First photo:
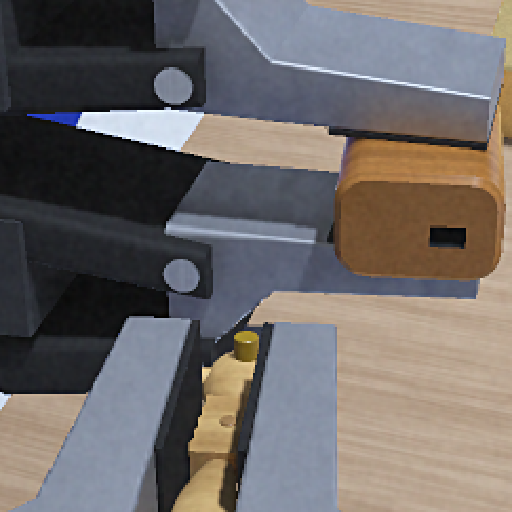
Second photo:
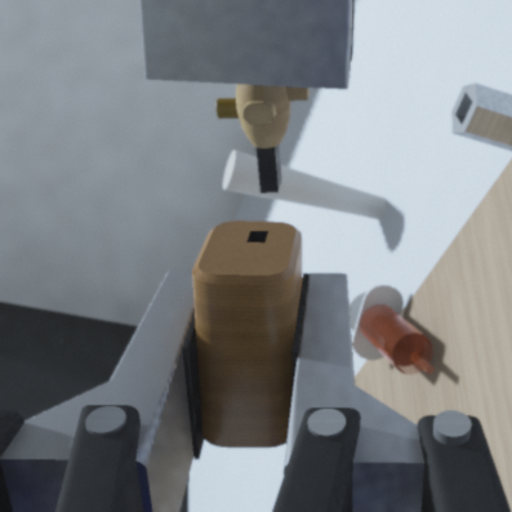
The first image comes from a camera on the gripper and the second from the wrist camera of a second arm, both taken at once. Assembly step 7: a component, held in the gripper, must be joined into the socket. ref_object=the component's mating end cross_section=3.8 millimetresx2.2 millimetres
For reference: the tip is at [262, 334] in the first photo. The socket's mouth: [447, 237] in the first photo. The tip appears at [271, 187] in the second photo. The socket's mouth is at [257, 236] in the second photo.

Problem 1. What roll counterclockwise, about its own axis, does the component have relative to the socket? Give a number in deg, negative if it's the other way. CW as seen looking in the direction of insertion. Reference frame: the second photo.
0.0
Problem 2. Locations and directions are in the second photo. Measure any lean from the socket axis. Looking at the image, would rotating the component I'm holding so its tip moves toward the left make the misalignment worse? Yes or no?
No
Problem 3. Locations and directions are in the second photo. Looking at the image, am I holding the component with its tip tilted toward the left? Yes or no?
No
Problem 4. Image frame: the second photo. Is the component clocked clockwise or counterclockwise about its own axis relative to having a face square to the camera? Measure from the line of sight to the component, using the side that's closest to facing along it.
clockwise
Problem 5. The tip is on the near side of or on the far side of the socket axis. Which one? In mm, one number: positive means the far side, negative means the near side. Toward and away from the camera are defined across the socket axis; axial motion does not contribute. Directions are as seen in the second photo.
-20.2
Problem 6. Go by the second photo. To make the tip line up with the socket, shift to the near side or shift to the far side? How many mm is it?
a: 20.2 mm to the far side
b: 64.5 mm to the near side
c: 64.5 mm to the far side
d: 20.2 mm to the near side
a
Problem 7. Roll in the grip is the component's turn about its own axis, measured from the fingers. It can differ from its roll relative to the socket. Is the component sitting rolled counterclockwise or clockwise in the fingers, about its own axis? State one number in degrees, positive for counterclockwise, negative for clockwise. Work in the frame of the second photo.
-0.1
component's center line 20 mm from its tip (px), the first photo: [229, 434]
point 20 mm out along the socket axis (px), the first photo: [444, 326]
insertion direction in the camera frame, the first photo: [-0.04, -0.46, 0.88]
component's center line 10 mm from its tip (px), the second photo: [264, 108]
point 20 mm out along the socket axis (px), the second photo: [253, 107]
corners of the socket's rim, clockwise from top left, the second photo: [250, 230], [268, 230], [265, 242], [246, 242]
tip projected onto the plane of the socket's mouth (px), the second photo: [274, 301]
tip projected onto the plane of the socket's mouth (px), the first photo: [280, 263]
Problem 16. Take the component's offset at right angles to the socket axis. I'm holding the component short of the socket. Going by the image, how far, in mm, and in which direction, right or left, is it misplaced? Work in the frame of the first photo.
19.2 mm, left
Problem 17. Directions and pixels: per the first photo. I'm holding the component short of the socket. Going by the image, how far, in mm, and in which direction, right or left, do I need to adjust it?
19.2 mm, right
